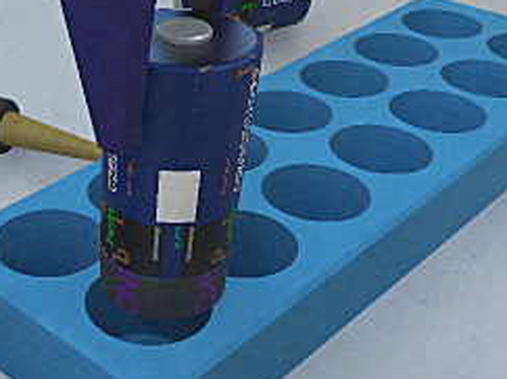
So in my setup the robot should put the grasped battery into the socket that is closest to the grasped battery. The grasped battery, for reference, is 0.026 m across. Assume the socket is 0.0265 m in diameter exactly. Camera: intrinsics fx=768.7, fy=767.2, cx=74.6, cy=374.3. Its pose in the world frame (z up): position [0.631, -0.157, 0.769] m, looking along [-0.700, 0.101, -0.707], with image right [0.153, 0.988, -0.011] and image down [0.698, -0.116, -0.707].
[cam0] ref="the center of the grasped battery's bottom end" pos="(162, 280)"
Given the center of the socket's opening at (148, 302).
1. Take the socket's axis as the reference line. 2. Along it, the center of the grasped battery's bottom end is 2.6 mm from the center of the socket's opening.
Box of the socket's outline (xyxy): [85, 263, 212, 345]
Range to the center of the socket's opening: 16.0 cm
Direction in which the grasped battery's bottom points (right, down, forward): [0.01, 0.71, 0.71]
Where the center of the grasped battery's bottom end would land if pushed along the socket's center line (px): (161, 289)
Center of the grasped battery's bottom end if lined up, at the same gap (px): (149, 292)
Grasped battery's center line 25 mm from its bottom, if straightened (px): (171, 173)

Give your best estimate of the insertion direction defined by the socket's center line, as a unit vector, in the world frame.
[0.00, 0.00, -1.00]

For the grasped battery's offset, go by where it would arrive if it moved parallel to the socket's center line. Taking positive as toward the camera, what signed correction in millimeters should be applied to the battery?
+4 mm

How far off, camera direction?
4 mm too far from the camera.

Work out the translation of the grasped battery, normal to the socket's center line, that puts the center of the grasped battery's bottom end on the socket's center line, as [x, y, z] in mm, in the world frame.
[3.5, -3.6, 0.0]

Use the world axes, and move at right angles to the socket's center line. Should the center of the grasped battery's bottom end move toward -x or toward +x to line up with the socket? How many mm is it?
4 mm +x

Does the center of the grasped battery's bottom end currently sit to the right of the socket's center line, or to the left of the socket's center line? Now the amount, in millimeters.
2 mm right

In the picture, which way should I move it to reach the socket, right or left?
left

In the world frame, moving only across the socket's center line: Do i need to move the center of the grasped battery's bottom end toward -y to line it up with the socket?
Yes
